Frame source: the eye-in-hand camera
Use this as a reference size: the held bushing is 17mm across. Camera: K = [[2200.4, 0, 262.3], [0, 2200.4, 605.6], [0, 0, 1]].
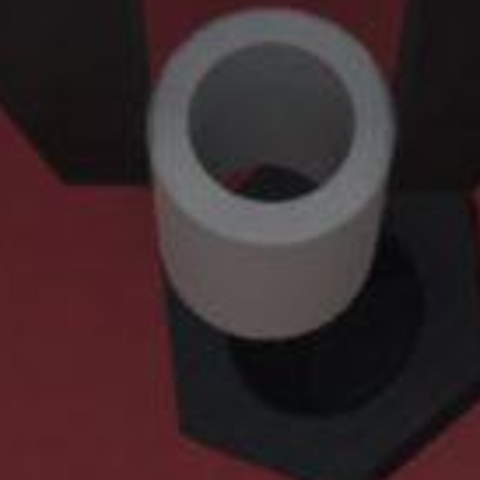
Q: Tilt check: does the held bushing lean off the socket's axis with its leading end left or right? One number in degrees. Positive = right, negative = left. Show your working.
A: Leading end at (267, 234)
20 mm back along its center line: (270, 142)
If it were straight, that would be at (168, 157)
The difference has a component of 96.2 px right
At about 13.33 px/mm, that's 96.2 / 13.33 = 7.2 mm
Its tail end leans asin(7.2 / 20) = 21° that way, so its leading end points left
=> -21
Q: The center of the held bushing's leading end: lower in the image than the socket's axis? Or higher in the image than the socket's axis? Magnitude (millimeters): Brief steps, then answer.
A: Leading end at (267, 234), socket at (318, 311)
Gap along the axis ≈ 11.6 mm
Pushed straight in, it lands at (315, 272)
Its miss has a component of 39.7 px up in the image
Scale that way ≈ 11.64 px/mm
Offset = 39.7 / 11.64 = 3.4 mm
=> higher, 3.4 mm
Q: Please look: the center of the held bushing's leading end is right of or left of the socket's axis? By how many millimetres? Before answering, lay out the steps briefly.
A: Leading end at (267, 234), socket at (318, 311)
Gap along the axis ≈ 11.6 mm
Pushed straight in, it lands at (315, 272)
Its miss has a component of 2.7 px left
Scale that way ≈ 11.34 px/mm
Offset = 2.7 / 11.34 = 0.2 mm
=> left, 0.2 mm
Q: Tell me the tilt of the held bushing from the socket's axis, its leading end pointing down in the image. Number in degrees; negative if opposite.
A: 2
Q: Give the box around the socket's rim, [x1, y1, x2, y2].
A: [223, 211, 417, 412]
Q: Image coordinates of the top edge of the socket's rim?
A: (318, 211)
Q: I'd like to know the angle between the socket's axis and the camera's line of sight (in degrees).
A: 24°
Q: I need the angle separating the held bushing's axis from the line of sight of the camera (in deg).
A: 19°
